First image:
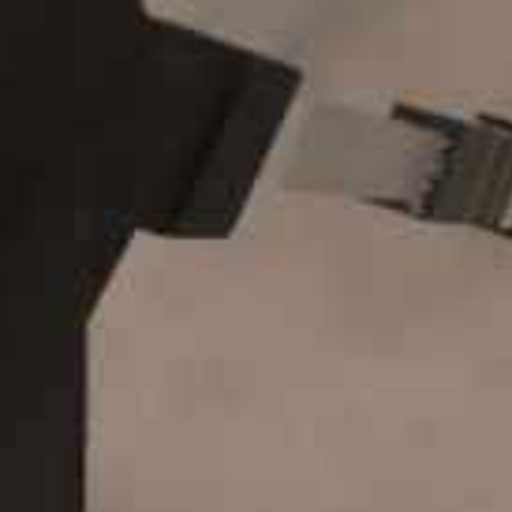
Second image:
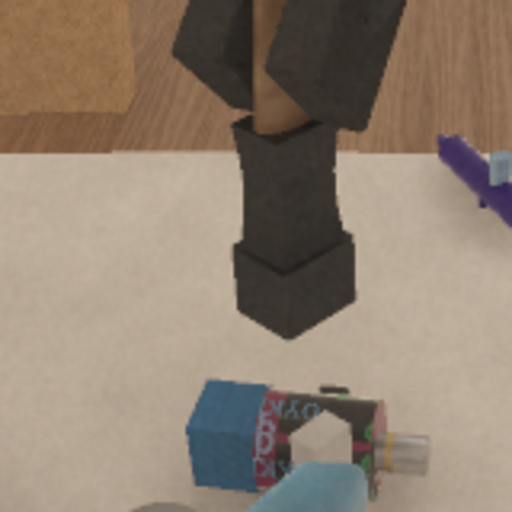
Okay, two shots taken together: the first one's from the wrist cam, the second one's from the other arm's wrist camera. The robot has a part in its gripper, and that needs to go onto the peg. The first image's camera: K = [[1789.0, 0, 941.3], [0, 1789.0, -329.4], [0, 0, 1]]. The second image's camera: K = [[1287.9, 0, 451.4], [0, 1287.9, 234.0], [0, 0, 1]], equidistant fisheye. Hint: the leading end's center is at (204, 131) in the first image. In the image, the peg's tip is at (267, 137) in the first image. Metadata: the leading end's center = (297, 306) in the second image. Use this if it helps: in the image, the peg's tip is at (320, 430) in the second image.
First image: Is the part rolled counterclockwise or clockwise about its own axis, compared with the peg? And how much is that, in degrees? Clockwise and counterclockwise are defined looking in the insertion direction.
2° clockwise
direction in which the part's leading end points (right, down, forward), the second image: [-0.01, 0.84, 0.54]
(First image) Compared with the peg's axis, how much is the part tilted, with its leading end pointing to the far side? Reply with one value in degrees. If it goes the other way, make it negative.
0
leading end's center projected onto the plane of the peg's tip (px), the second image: (306, 422)
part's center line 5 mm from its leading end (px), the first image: (177, 126)
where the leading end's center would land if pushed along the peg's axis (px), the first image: (297, 146)
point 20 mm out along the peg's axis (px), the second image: (312, 316)
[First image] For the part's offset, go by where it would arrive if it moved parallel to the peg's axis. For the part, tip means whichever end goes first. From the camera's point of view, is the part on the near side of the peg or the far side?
The near side.
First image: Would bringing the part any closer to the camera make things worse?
Yes
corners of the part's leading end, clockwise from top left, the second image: (235, 311), (304, 271), (358, 301), (289, 344)
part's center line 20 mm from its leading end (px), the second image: (288, 177)
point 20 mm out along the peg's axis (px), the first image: (172, 121)
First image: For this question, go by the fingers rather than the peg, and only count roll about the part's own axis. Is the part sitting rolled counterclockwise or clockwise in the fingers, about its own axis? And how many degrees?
19° clockwise
